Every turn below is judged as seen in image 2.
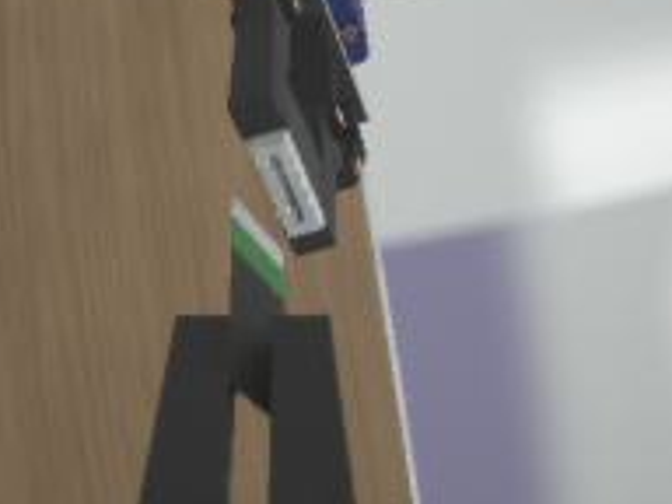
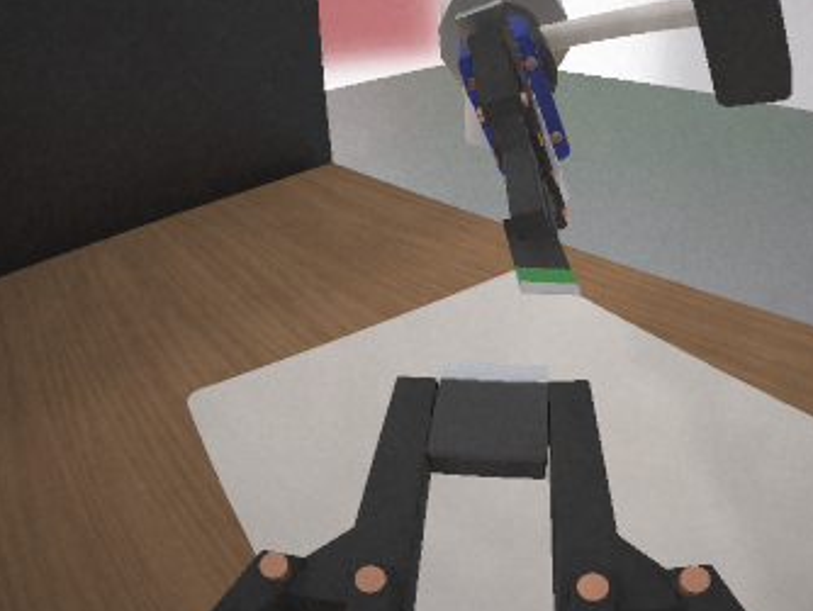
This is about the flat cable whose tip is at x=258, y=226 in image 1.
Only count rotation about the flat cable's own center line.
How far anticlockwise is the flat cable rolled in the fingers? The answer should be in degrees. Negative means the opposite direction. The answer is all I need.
-29.2
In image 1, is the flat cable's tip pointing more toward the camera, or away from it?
away
